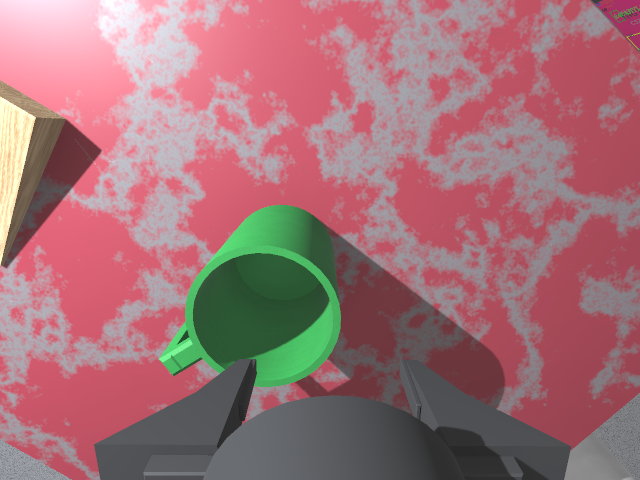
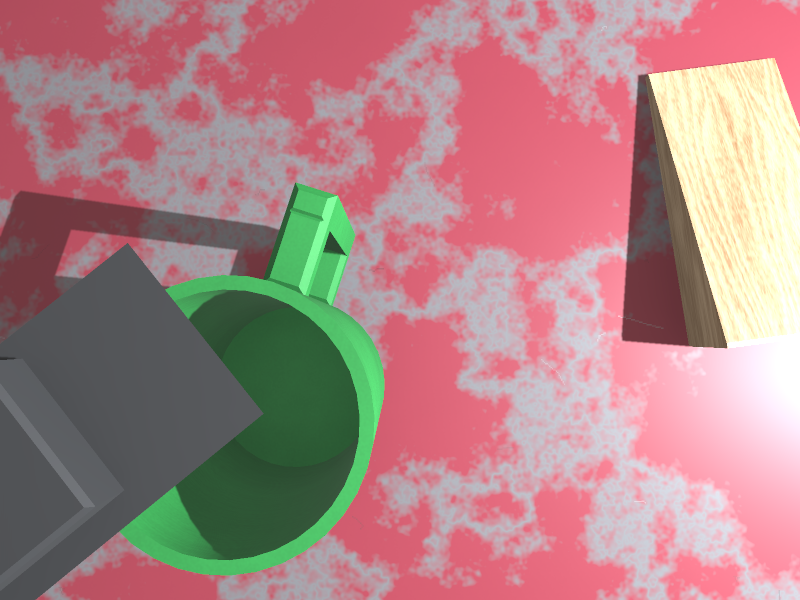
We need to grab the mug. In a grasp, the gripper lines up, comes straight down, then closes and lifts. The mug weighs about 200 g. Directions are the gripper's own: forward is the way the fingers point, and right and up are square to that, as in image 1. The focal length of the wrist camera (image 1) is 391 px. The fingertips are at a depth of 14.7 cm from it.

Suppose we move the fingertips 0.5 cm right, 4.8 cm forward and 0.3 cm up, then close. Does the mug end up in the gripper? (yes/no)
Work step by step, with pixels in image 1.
Open fingertips: (281, 305) and (390, 305)
Their height above the table: 7.9 cm
Way in: clear.
The fingers overlap it by 1.6 cm from their tips.
Width at the pads: 0.3 cm
Once gripped, the pads press on it head-on.
Weight: about 200 g
Center of mass: (266, 282), 3.9 cm horizontally from the middle of where it's gripped
The pads can hold that.
Answer: yes

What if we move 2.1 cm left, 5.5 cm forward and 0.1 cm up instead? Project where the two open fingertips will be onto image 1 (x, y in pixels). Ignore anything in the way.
(232, 301) and (338, 302)

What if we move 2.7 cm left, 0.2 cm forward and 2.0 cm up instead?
(180, 314) and (327, 315)

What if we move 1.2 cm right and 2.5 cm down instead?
(289, 422) and (426, 422)
